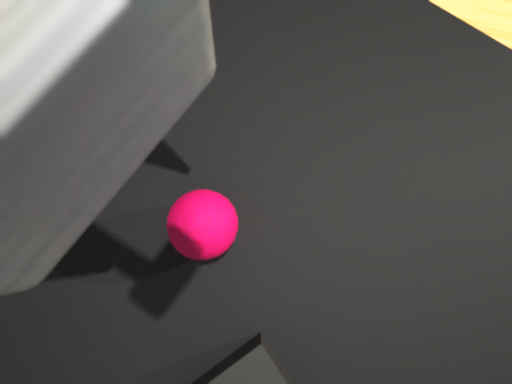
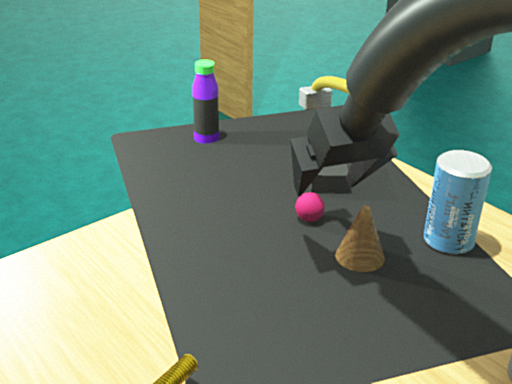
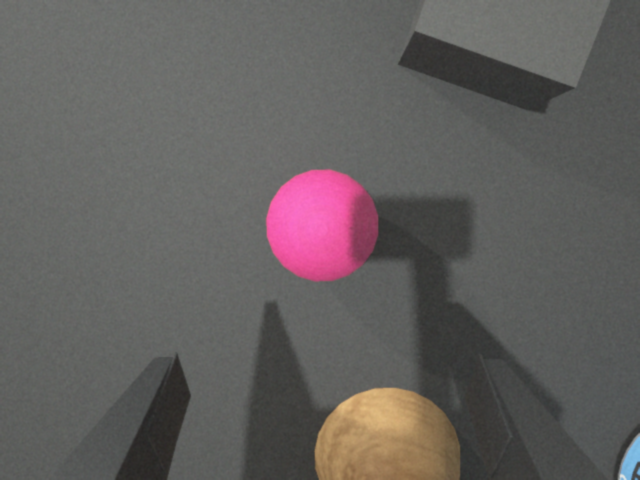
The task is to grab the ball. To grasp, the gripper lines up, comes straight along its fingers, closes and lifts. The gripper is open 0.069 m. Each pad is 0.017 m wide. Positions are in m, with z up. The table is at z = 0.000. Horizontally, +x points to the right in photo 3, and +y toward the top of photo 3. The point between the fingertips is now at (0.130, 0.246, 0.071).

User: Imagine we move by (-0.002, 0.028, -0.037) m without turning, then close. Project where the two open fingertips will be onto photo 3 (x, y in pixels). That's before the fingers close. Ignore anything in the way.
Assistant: (216, 243) and (428, 243)

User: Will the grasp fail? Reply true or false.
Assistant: true
